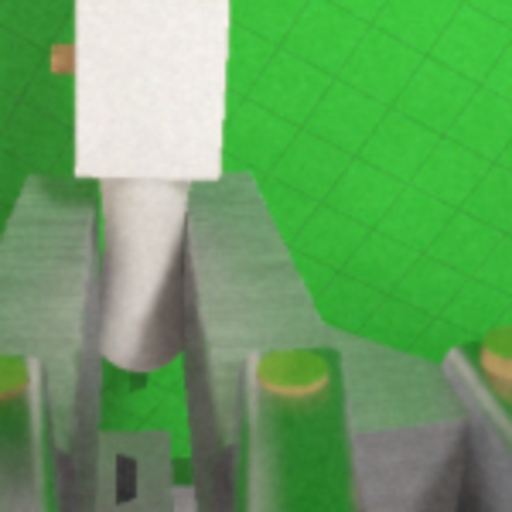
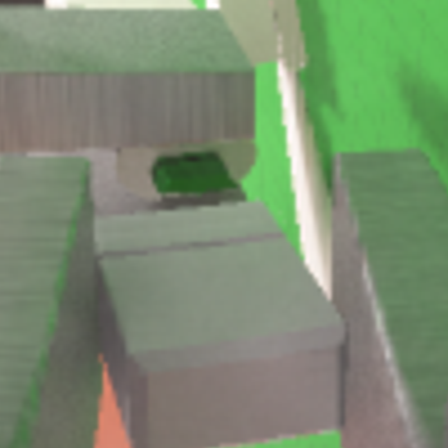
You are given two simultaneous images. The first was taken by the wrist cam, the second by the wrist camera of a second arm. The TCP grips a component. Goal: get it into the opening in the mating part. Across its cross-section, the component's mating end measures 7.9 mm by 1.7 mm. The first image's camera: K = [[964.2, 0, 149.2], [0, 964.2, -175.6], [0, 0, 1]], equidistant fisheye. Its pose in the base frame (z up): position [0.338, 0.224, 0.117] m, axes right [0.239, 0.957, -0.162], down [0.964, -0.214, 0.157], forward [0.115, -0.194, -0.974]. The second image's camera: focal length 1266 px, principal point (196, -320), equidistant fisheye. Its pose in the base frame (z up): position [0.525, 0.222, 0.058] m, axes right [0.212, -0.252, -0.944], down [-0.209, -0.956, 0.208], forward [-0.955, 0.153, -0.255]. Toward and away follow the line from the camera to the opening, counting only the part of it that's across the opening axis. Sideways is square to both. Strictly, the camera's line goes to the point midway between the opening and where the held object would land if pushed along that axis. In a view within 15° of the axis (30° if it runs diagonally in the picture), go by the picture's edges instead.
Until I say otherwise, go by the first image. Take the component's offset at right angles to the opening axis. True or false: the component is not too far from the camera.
False
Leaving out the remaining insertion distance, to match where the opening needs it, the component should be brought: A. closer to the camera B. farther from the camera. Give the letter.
A
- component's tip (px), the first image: (138, 370)
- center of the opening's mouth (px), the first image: (125, 478)
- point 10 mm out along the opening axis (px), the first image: (123, 413)
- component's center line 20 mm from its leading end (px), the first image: (143, 212)
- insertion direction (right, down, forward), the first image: [0.01, 0.99, 0.11]
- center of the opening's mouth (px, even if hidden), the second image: (177, 258)
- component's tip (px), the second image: (199, 184)
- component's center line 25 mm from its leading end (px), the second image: (151, 92)
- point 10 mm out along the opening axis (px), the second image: (156, 212)
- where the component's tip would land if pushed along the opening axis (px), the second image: (228, 236)
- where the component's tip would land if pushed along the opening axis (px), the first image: (140, 450)
